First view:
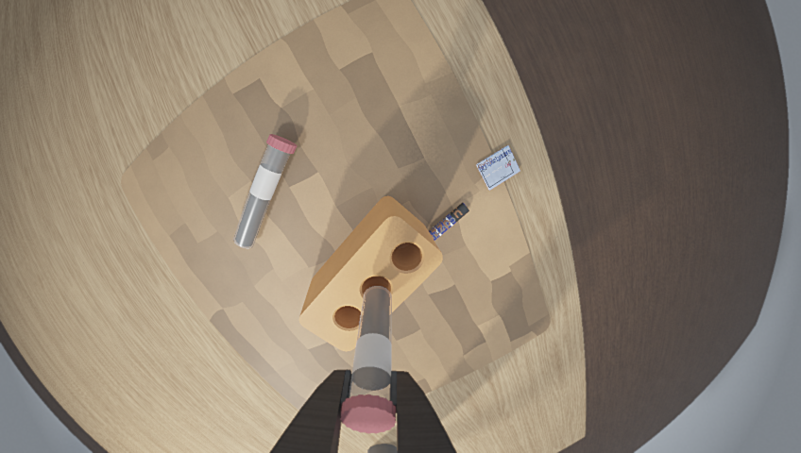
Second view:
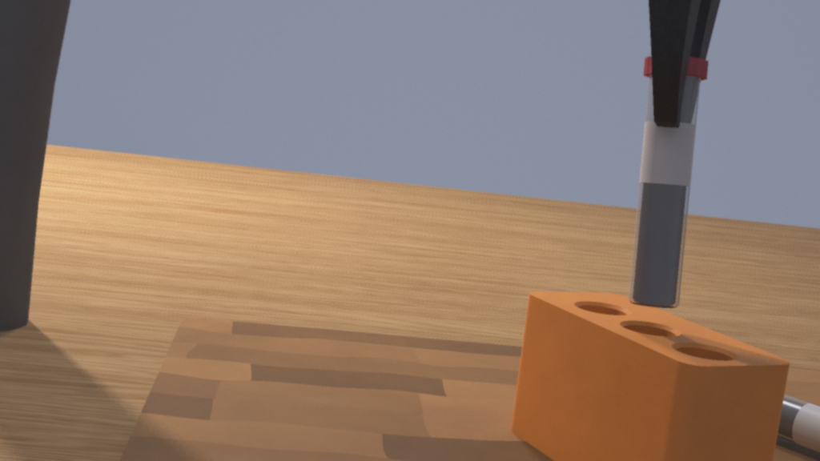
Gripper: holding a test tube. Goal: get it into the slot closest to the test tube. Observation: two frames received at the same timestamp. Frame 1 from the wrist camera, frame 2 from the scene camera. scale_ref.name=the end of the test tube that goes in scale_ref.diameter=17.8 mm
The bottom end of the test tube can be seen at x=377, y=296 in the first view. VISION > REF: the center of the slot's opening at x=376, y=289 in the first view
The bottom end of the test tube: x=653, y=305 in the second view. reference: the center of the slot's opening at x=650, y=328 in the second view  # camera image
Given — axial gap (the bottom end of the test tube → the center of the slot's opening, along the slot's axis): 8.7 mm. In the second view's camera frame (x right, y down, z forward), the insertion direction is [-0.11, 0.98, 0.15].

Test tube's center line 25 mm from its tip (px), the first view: x=375, y=322
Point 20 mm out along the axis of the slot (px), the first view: x=377, y=306
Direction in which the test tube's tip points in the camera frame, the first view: [0.00, -0.37, 0.93]
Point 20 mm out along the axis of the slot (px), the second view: x=658, y=274
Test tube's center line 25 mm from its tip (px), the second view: x=659, y=236
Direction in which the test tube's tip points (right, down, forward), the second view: [-0.09, 1.00, 0.04]
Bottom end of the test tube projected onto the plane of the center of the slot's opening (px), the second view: x=649, y=328
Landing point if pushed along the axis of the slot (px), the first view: x=377, y=289
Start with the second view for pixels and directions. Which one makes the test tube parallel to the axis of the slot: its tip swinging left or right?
Left
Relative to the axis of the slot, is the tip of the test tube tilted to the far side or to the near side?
Near side
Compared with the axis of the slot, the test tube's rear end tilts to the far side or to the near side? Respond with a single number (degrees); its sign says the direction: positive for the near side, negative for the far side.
-5.9
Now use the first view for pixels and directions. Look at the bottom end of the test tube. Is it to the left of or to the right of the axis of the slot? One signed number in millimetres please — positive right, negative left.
0.5
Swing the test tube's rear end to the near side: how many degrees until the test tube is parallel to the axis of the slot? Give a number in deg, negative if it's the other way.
3.8
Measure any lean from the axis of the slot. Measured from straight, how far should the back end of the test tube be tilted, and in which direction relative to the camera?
3.8°, toward the camera
